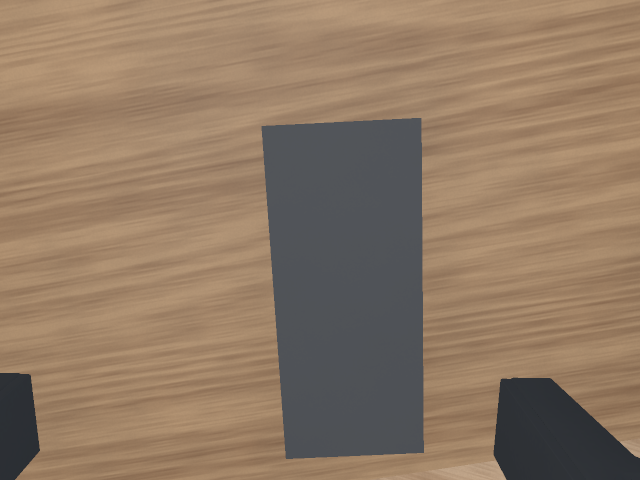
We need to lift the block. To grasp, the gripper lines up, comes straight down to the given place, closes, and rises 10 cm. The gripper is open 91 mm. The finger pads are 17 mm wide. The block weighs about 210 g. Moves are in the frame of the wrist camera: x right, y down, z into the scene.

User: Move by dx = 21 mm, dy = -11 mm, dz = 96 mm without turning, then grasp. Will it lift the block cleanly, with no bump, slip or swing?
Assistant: Yes.

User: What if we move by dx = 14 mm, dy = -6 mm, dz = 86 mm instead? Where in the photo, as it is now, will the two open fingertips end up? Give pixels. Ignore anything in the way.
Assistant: (205, 315) and (453, 317)
